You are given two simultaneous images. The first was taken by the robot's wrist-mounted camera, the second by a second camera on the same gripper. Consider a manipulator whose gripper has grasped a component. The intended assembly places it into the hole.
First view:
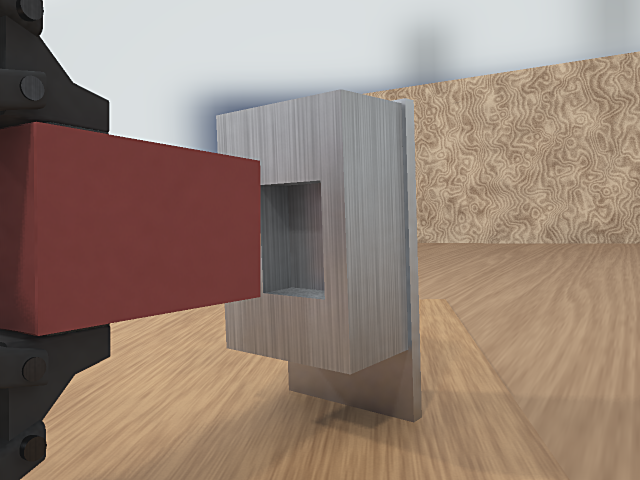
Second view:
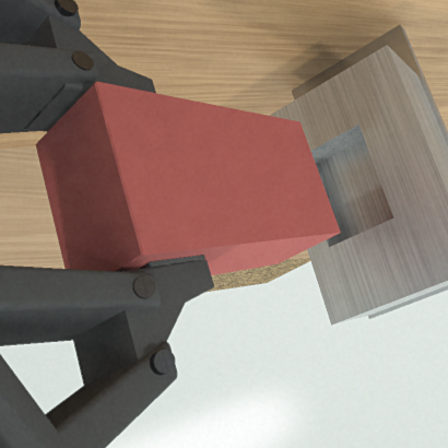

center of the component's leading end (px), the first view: [223, 229]
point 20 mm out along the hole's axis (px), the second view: [319, 179]
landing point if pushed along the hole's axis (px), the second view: [338, 203]
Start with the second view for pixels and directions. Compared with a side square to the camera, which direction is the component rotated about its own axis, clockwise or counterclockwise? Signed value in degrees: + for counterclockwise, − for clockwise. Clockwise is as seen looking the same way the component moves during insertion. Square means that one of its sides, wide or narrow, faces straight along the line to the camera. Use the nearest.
24
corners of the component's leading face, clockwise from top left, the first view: [188, 166], [260, 160], [261, 296], [188, 291]
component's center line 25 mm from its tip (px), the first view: [161, 229]
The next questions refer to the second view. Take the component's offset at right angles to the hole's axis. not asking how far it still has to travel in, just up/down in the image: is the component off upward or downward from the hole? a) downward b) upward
a
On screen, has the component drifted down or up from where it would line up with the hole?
Down
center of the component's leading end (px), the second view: [289, 194]
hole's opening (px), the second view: [344, 185]
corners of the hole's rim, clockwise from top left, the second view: [299, 157], [359, 124], [394, 217], [329, 247]
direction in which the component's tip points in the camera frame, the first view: [0.53, -0.01, 0.85]
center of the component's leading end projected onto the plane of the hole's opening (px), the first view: [299, 223]
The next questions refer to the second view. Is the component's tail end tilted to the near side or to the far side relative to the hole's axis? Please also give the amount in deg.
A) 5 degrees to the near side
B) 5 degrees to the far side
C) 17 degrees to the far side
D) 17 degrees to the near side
B
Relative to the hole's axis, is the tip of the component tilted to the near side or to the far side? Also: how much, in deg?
5 degrees to the near side
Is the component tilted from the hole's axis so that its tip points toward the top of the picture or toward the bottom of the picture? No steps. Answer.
up
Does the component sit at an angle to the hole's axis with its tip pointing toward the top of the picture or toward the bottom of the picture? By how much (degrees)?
8 degrees up
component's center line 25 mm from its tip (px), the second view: [234, 194]
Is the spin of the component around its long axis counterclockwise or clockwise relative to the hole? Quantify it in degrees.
0 degrees
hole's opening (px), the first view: [290, 239]
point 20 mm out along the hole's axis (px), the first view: [250, 243]
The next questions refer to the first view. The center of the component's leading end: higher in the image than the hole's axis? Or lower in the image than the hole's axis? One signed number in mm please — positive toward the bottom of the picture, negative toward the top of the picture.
-5.6
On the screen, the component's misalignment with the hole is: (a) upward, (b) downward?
(a) upward
